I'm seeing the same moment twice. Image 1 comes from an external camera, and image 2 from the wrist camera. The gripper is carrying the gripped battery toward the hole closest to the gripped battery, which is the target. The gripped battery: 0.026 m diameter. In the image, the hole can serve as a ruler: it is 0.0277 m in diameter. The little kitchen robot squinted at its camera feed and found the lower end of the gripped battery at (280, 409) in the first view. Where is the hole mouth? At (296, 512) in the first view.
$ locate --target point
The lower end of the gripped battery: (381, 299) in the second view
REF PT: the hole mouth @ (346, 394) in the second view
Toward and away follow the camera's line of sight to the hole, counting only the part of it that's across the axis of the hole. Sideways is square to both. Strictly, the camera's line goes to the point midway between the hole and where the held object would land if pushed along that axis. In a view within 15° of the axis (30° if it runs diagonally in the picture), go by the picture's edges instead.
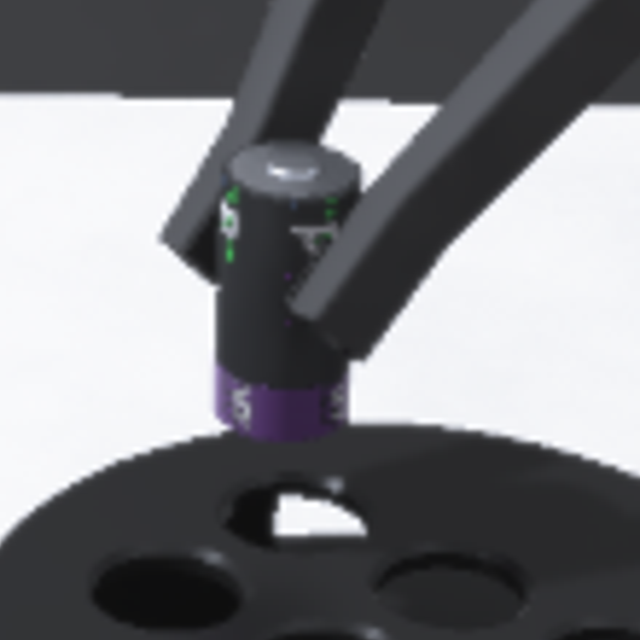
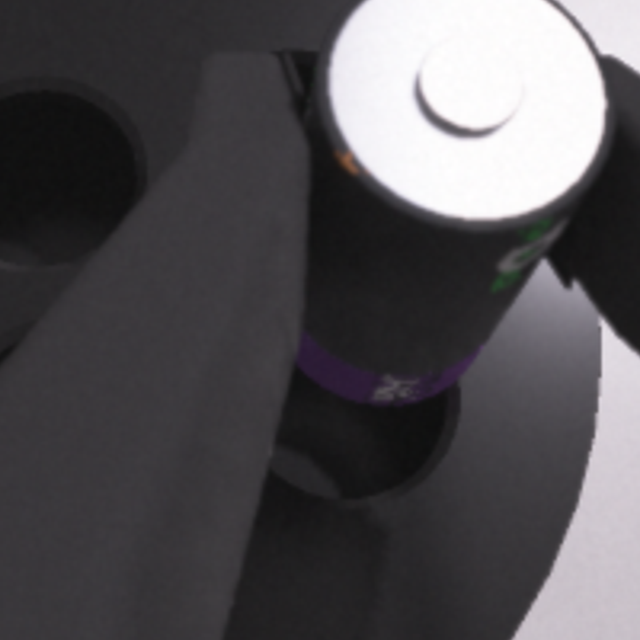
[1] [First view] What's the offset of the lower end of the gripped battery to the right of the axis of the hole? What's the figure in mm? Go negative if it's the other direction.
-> -4

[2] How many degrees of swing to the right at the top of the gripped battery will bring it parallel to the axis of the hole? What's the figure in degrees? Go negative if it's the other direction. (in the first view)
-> 0

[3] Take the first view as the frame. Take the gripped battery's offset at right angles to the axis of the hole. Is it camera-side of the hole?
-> Yes.
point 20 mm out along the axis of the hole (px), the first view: (301, 420)
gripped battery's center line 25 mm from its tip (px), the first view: (286, 291)
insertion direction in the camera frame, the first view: [-0.04, 0.92, 0.39]
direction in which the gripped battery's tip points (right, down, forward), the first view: [-0.04, 0.92, 0.39]
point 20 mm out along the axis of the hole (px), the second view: (367, 346)
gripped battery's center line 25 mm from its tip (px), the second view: (418, 211)
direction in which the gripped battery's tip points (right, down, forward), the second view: [0.00, 0.49, 0.87]
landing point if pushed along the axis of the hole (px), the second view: (355, 360)
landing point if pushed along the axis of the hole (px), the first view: (274, 517)
